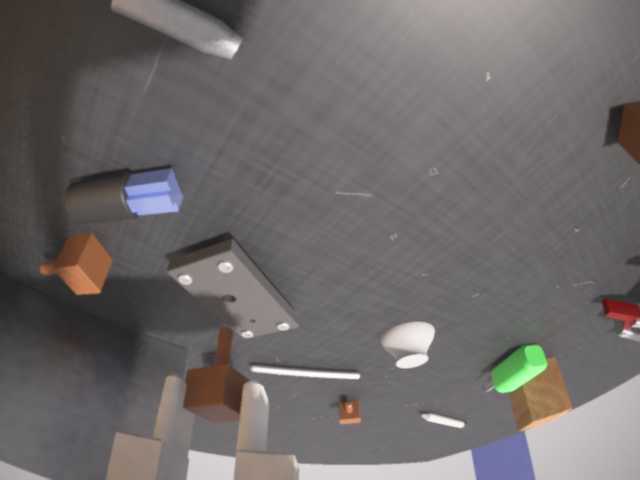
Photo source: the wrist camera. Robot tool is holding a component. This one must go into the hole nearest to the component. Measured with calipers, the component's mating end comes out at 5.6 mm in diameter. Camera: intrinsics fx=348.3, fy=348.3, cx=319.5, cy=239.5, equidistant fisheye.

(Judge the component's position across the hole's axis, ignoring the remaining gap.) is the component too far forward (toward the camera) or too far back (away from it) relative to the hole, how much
too far back, 2.3 mm
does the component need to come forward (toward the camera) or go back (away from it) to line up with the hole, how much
forward, 2.3 mm
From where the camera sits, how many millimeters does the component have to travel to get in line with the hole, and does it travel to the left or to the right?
0.6 mm, to the left
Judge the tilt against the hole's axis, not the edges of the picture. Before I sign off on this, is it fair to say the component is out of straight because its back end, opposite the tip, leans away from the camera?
No
